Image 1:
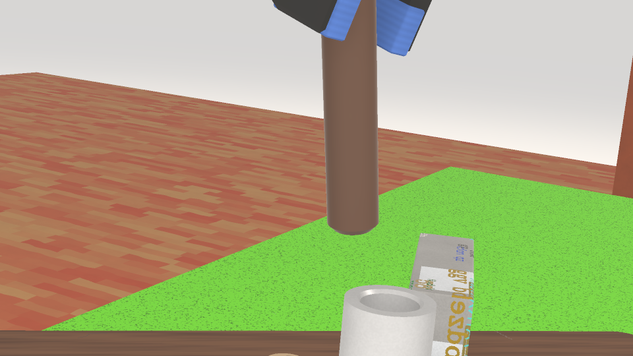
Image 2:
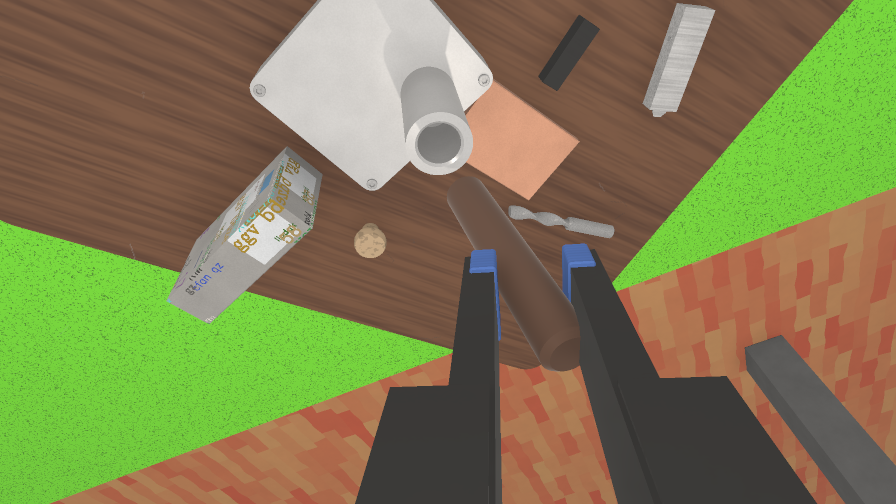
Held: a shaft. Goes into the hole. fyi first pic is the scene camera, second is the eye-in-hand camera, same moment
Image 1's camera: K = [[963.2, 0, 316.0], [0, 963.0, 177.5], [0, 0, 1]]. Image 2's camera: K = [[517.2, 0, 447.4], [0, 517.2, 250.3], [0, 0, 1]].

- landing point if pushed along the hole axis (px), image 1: [347, 292]
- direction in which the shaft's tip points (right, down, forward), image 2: [-0.27, -0.54, 0.79]
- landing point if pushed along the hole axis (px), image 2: [457, 168]
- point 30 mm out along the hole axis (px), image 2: [447, 178]
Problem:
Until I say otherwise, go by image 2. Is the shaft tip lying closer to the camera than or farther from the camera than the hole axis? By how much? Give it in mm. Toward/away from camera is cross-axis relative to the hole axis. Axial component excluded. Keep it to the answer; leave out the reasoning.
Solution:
12.8 mm farther
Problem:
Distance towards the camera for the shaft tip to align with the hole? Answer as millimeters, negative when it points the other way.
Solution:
12.8
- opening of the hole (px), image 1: [390, 300]
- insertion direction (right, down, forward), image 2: [-0.11, -0.59, 0.80]
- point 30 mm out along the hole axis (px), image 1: [399, 206]
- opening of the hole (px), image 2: [439, 144]
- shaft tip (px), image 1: [353, 227]
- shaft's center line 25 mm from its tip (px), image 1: [351, 150]
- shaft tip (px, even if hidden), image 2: [464, 192]
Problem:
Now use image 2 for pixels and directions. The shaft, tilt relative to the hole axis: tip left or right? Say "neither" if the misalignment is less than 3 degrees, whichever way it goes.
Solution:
left
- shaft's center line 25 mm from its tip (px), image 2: [484, 223]
